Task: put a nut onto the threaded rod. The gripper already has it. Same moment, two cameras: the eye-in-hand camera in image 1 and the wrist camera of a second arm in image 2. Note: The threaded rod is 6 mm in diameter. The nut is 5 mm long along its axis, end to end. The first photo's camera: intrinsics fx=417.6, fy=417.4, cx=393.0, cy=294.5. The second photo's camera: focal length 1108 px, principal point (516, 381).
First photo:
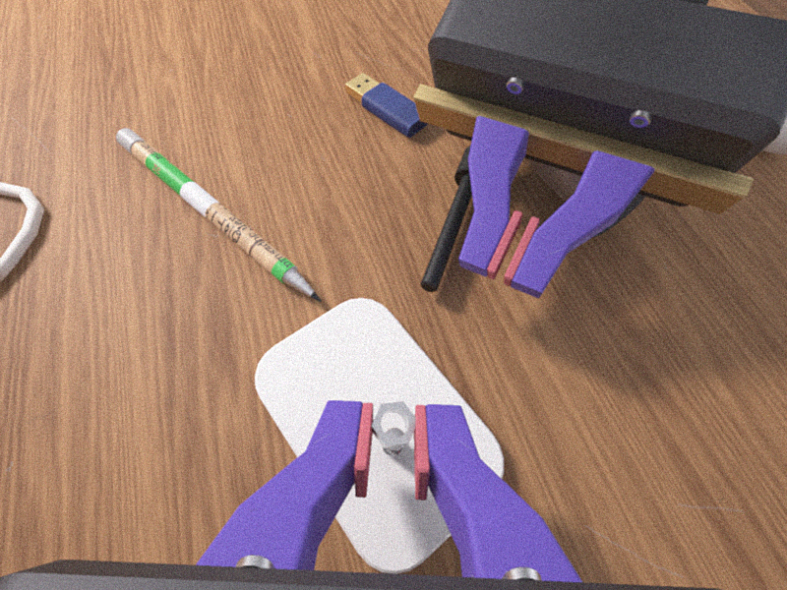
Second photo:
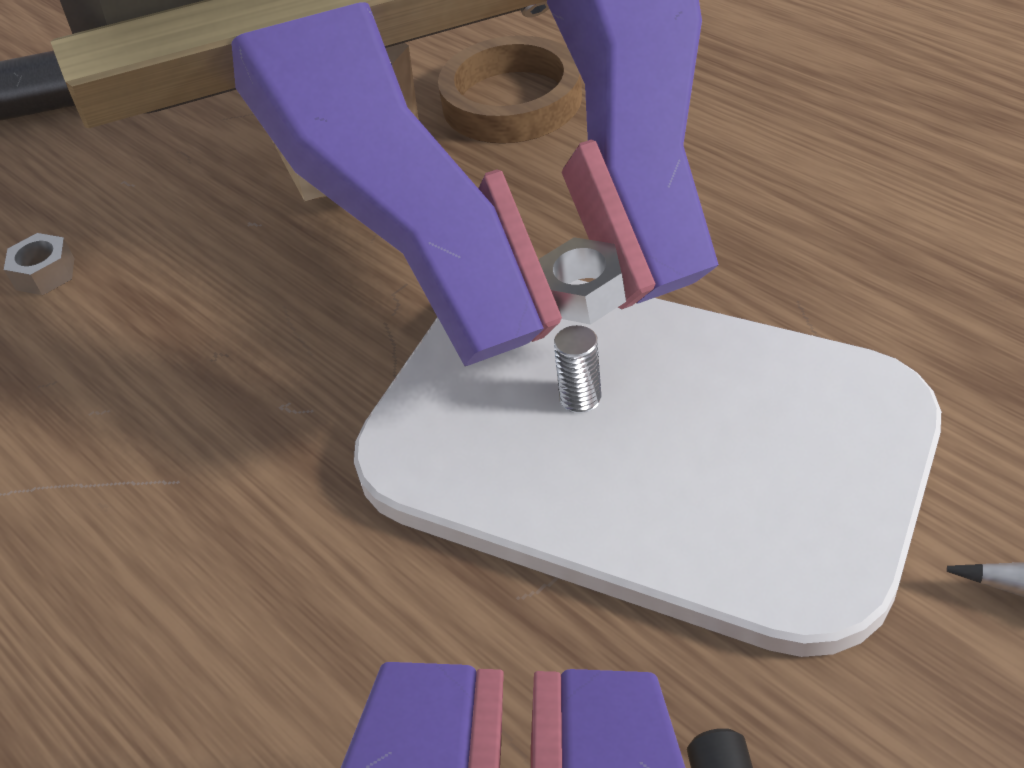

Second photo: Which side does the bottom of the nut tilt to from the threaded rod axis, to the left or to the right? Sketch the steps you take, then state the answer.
Bottom at (585, 295)
10 mm back along its center line: (573, 235)
If it were straight, that would be at (580, 235)
The difference has a component of 7.0 px to the left
At about 8.4 px/mm, that's 7.0 / 8.4 = 0.8 mm
Its back end leans asin(0.8 / 10) = 5° that way, so its bottom points to the right
Final answer: right
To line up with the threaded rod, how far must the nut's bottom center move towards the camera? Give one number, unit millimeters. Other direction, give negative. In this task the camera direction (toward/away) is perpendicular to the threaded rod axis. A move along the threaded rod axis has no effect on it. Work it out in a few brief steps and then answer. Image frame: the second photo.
Bottom at (585, 295), threaded rod at (575, 339)
Gap along the axis ≈ 8.6 mm
Pushed straight on, it lands at (588, 343)
Its miss has a component of 4.9 px nearer to the camera
Scale that way ≈ 5.43 px/mm
Offset = 4.9 / 5.43 = 0.9 mm
Final answer: -0.9
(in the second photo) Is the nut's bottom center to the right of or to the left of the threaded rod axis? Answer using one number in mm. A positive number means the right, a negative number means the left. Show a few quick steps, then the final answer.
Bottom at (585, 295), threaded rod at (575, 339)
Gap along the axis ≈ 8.6 mm
Pushed straight on, it lands at (588, 343)
Its miss has a component of 12.7 px to the right
Scale that way ≈ 7.59 px/mm
Offset = 12.7 / 7.59 = 1.7 mm
Final answer: 1.7
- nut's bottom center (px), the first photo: (392, 426)
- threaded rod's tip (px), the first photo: (394, 438)
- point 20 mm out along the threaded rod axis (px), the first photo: (400, 423)
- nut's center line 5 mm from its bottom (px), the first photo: (394, 423)
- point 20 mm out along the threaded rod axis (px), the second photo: (565, 222)
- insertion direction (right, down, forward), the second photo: [0.10, 0.67, 0.74]
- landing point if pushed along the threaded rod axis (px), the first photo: (390, 432)
